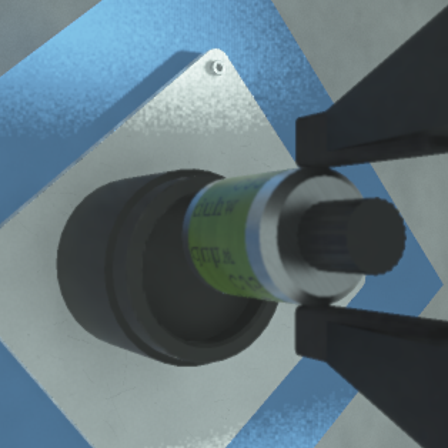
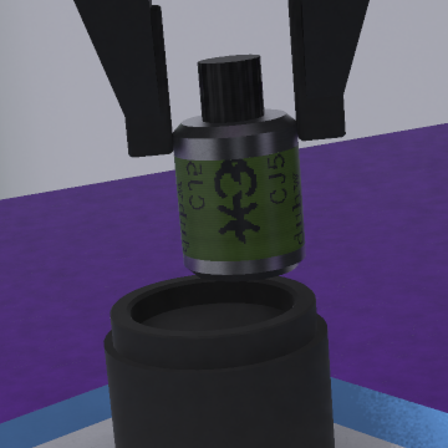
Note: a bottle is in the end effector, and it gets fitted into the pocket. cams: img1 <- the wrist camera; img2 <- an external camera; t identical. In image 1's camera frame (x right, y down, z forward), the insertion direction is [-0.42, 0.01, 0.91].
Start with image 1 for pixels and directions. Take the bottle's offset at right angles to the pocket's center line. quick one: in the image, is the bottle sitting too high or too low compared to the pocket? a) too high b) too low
a
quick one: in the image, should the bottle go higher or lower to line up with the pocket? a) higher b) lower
b
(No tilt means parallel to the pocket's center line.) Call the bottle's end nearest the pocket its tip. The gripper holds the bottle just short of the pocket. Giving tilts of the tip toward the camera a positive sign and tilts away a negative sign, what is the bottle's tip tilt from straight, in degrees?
-2°
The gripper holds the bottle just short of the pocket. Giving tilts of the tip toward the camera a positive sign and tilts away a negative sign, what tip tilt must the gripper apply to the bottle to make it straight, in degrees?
+2°
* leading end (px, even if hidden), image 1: [228, 235]
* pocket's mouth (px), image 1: [210, 268]
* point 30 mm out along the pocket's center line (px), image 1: [298, 276]
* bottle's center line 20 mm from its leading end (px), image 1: [284, 236]
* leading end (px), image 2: [245, 268]
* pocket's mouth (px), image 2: [211, 302]
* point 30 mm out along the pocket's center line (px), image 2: [199, 164]
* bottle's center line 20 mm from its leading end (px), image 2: [237, 174]
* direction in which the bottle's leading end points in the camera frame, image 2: [0.12, 0.96, 0.23]
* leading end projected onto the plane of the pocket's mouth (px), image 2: [247, 299]
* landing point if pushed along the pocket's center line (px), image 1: [210, 235]
